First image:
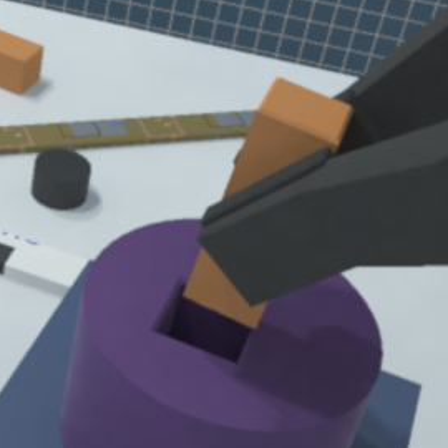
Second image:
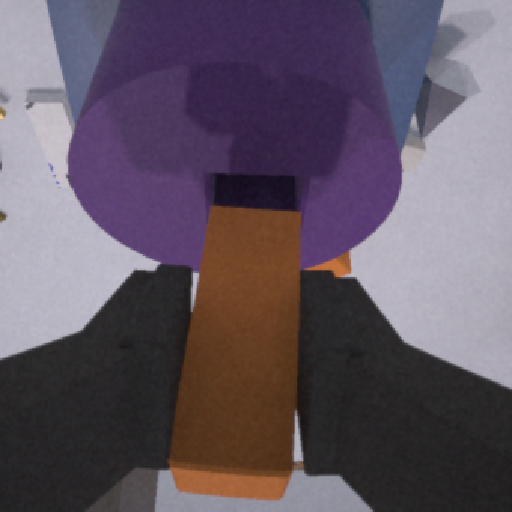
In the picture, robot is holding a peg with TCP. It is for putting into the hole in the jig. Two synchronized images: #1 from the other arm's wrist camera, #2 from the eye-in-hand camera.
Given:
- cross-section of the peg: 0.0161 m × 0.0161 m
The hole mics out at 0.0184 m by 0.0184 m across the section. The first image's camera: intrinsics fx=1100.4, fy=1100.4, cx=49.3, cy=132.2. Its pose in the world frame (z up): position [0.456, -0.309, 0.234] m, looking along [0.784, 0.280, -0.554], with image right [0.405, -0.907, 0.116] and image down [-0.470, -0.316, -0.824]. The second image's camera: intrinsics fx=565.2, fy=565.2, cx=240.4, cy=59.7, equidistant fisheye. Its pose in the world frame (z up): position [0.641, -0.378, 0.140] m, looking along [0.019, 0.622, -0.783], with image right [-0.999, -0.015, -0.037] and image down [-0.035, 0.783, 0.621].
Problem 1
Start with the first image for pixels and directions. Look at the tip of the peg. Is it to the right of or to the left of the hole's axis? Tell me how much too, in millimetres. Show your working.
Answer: Tip at [228, 293], hole at [208, 318]
Gap along the axis ≈ 8.6 mm
Pushed straight in, it lands at [219, 322]
Its miss has a component of 11.6 px to the right
Scale that way ≈ 4.67 px/mm
Offset = 11.6 / 4.67 = 2.5 mm
Final answer: 2.5 mm right
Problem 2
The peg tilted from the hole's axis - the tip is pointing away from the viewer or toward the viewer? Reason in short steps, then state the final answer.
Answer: If it were straight, the peg would be seen about 50° from end-on
It's seen about 53° from end-on
Its back end leans 53 - 50 = 3° away from the viewer, so its tip points toward the viewer
Final answer: toward
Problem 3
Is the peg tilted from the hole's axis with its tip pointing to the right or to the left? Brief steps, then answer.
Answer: Tip at [228, 293]
30 mm back along its center line: [275, 182]
If it were straight, that would be at [259, 181]
The difference has a component of 15.9 px to the right
At about 5.14 px/mm, that's 15.9 / 5.14 = 3.1 mm
Its back end leans asin(3.1 / 30) = 6° that way, so its tip points to the left
Final answer: left
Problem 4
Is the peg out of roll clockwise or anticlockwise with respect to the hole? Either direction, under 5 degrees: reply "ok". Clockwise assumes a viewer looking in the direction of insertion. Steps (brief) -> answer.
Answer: Across its tip, its midline runs from [196, 278] to [260, 308]
Matched to the hole, that would run from [196, 278] to [260, 308]
So it's rolled about 0°
Final answer: ok
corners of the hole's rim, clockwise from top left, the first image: [182, 279], [260, 308], [237, 361], [155, 329]
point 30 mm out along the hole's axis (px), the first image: [237, 211]
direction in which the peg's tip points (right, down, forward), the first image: [-0.22, 0.81, 0.54]
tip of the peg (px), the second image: [254, 234]
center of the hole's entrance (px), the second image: [255, 206]
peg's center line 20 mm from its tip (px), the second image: [245, 324]
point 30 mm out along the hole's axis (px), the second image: [251, 343]
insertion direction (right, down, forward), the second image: [0.04, -0.62, 0.78]
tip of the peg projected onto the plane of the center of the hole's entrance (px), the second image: [255, 199]
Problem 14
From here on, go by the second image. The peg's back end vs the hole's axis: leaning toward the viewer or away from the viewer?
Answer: toward
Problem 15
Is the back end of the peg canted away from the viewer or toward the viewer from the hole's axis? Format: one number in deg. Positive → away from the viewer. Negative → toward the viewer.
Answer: -6
